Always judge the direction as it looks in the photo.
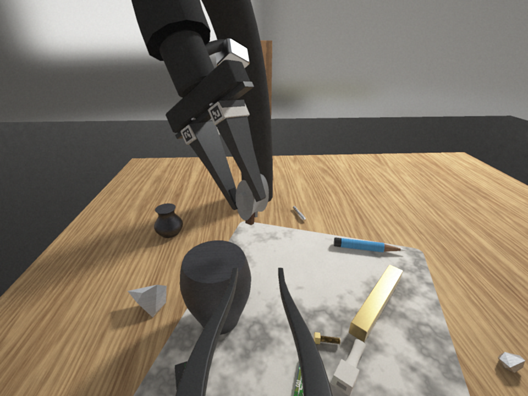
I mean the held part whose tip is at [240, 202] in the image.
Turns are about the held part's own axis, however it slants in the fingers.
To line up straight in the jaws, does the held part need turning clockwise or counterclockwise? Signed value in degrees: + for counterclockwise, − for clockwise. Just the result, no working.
31
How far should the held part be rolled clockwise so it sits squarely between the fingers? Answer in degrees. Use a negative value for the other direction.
-31
